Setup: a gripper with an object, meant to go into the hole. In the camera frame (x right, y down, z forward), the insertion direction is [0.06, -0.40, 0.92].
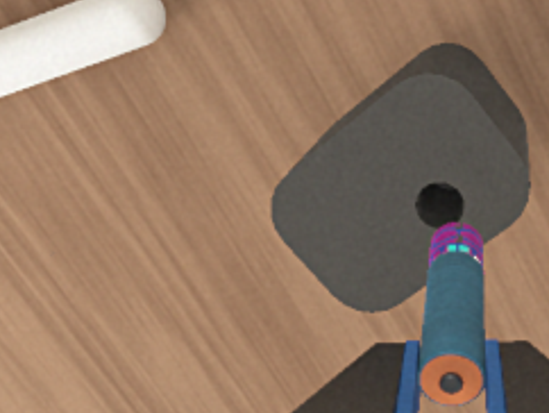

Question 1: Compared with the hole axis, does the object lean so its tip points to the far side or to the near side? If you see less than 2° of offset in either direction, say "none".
near side
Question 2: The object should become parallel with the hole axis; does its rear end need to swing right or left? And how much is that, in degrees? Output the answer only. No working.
4° left
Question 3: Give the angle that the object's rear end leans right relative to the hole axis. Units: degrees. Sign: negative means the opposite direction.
4
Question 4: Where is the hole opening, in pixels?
[439, 205]
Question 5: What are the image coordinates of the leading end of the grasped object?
[457, 245]
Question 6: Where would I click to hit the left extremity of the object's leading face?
[432, 240]
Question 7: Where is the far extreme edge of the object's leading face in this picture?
[451, 266]
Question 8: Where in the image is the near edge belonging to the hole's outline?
[445, 182]
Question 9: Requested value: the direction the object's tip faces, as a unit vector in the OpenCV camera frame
[0.02, -0.50, 0.87]
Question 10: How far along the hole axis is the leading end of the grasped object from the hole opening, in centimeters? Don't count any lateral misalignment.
2.11 cm
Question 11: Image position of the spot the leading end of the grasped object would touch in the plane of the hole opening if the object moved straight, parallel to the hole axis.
[463, 210]
